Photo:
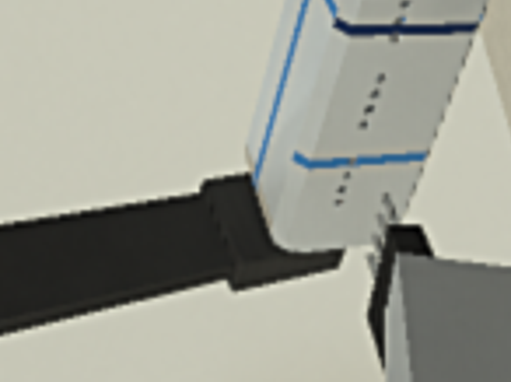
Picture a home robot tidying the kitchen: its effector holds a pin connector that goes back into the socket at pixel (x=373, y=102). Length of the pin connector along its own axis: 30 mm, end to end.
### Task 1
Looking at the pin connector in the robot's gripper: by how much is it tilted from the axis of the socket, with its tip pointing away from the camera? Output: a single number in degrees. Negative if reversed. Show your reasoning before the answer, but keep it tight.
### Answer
If it were straight, the pin connector would be seen about 55° from end-on
It's seen about 38° from end-on
Its rear end leans 55 - 38 = 17° closer to the camera, so its tip points farther from the camera
Answer: 17

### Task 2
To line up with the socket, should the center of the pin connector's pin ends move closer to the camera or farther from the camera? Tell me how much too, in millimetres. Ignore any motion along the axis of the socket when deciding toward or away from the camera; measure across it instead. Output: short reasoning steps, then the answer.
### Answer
Tip at (377, 226), socket at (373, 102)
Gap along the axis ≈ 18.7 mm
Pushed straight in, it lands at (325, 105)
Its miss has a component of 17.1 px closer to the camera
Scale that way ≈ 5.52 px/mm
Offset = 17.1 / 5.52 = 3.1 mm
Answer: 3.1 mm farther

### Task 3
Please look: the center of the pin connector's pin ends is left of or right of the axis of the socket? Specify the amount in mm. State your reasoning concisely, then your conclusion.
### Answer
Tip at (377, 226), socket at (373, 102)
Gap along the axis ≈ 18.7 mm
Pushed straight in, it lands at (325, 105)
Its miss has a component of 44.5 px left
Scale that way ≈ 8.36 px/mm
Offset = 44.5 / 8.36 = 5.3 mm
Answer: 5.3 mm left
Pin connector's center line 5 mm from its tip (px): (388, 255)
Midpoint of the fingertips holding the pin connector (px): (448, 375)
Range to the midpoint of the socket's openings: 14.1 cm
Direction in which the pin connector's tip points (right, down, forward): [-0.22, -0.37, 0.90]
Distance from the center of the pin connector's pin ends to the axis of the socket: 6.2 mm
